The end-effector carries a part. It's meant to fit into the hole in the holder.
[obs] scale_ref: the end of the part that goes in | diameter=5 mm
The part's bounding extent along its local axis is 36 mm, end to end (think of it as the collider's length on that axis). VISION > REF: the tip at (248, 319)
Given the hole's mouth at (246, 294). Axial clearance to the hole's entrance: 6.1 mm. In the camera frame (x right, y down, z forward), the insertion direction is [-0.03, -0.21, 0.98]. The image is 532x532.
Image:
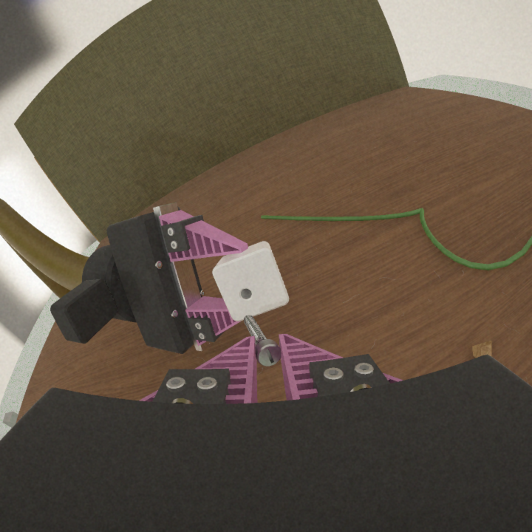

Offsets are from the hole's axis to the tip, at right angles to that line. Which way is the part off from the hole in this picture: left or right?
right

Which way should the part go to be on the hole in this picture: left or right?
left

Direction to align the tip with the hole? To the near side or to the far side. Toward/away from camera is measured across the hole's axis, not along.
Near side

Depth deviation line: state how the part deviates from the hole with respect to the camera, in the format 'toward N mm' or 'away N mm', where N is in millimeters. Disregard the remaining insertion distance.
away 10.5 mm

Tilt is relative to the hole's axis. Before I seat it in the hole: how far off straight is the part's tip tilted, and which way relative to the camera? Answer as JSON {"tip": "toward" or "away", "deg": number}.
{"tip": "away", "deg": 2.3}

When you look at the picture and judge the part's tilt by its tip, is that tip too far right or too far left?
The tip is too far left.

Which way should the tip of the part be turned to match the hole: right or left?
Right

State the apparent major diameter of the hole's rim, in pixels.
11 px

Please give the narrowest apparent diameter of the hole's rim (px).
11 px

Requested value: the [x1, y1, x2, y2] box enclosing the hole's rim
[240, 289, 251, 299]

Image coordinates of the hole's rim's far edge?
(245, 299)

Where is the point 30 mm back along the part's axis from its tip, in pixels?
(265, 348)

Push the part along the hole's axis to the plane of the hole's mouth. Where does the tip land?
(248, 314)
